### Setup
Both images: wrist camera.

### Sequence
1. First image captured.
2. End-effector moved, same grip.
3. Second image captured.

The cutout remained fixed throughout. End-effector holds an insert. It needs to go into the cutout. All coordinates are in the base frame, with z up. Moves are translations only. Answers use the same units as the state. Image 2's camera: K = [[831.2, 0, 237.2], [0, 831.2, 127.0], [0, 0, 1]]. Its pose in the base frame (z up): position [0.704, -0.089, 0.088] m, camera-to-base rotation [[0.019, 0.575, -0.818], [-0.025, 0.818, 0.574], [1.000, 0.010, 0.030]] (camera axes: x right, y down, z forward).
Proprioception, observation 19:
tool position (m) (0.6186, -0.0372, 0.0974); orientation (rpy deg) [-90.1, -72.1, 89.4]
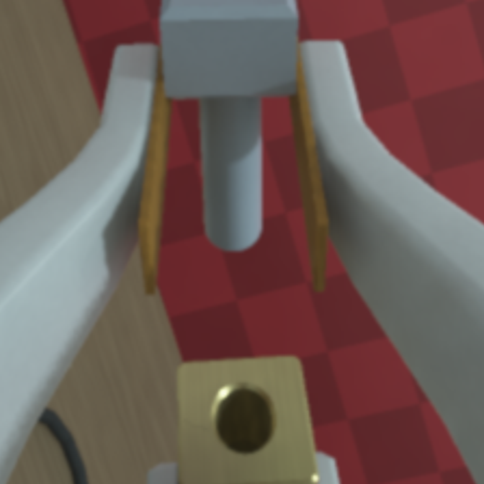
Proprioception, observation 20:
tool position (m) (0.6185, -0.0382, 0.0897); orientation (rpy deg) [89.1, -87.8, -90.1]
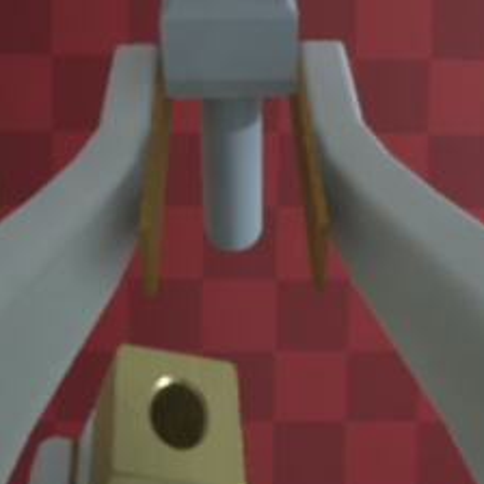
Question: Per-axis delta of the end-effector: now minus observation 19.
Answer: (-0.0001, -0.0010, -0.0077)
